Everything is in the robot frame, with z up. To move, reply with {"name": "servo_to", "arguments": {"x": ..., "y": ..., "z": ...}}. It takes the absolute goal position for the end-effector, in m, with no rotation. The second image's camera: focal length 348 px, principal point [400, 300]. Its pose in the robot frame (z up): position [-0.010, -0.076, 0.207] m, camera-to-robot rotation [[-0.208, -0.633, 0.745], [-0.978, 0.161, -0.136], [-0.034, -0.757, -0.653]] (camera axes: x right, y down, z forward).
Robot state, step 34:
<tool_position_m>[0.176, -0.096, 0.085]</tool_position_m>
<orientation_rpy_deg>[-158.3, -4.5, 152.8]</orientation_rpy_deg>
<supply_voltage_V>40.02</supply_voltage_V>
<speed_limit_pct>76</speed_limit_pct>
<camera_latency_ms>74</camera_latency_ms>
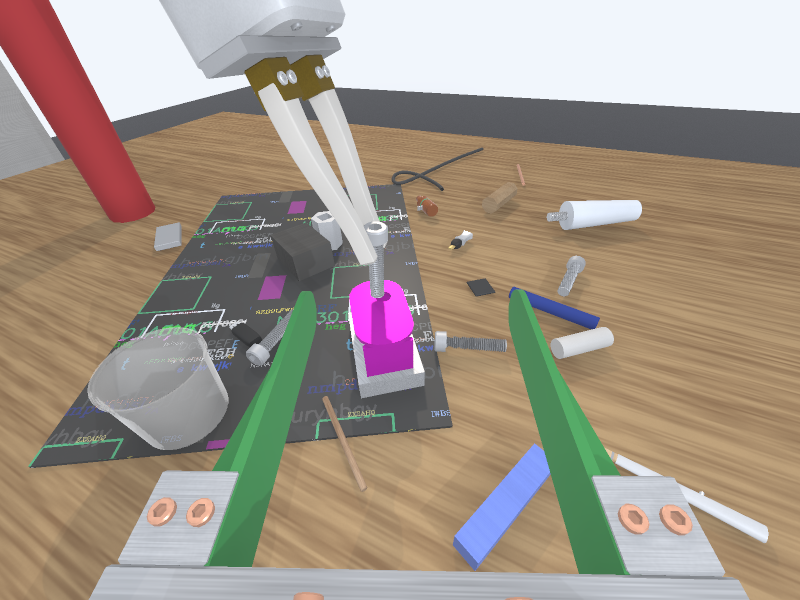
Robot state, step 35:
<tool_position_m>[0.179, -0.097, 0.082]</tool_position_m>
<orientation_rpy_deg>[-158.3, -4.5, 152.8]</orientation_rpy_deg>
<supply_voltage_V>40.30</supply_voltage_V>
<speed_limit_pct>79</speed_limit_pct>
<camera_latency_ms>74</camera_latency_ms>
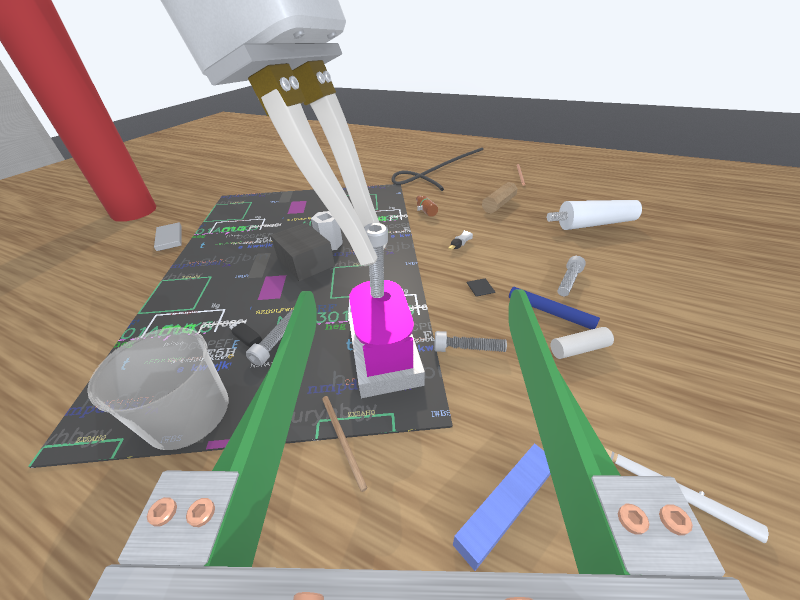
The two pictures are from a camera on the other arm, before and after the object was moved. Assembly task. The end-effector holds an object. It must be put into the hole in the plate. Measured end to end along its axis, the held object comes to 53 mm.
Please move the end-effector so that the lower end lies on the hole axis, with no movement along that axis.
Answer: {"name": "servo_to", "arguments": {"x": 0.177, "y": -0.101, "z": 0.082}}

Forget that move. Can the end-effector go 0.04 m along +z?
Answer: {"name": "servo_to", "arguments": {"x": 0.179, "y": -0.097, "z": 0.122}}

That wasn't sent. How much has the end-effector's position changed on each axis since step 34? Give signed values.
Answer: [0.003, -0.001, -0.003]

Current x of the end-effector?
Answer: 0.179
